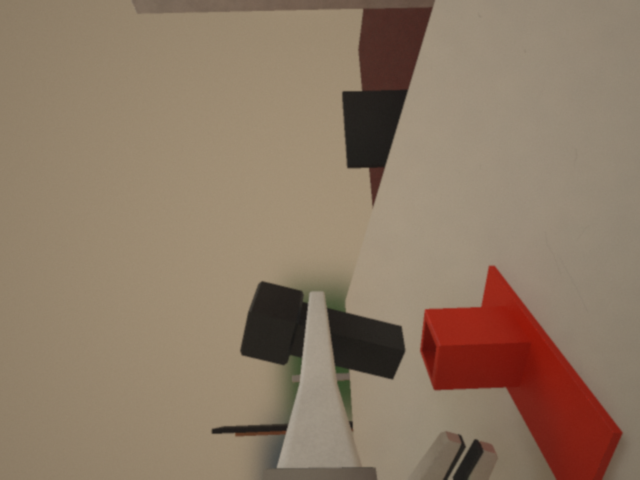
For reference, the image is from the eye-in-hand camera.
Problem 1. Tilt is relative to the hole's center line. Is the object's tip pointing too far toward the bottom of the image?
Yes

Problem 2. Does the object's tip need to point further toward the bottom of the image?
No

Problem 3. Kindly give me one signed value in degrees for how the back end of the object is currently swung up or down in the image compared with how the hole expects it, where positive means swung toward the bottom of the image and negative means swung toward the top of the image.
-15°

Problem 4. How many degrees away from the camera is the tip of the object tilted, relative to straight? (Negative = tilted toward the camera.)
5°

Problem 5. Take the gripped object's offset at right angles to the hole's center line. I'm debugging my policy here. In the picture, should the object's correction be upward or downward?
Upward

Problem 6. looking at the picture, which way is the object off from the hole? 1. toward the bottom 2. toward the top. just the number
1
